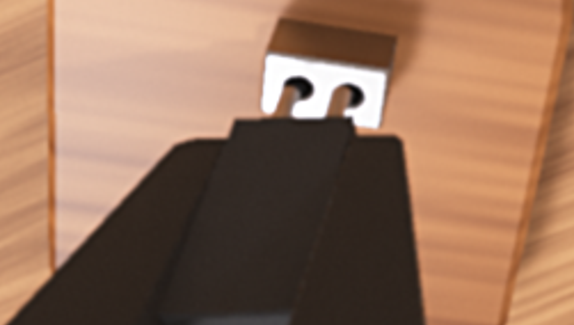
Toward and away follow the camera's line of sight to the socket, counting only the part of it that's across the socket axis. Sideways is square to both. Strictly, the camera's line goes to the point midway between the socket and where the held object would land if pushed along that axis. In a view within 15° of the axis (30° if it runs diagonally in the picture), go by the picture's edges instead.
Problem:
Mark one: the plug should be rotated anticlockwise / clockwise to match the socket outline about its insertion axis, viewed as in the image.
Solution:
clockwise
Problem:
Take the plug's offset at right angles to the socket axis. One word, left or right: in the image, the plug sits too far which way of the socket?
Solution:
left
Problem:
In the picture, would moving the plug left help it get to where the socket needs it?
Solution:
No
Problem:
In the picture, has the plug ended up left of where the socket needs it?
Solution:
Yes
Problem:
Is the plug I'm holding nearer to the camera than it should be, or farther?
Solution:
It's nearer than it should be.
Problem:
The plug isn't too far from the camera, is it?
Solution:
No, it isn't.
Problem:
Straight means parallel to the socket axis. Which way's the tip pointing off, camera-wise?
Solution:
Toward the camera.
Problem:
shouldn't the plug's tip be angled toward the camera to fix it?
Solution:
no
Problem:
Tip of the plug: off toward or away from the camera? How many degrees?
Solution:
Toward, 4°
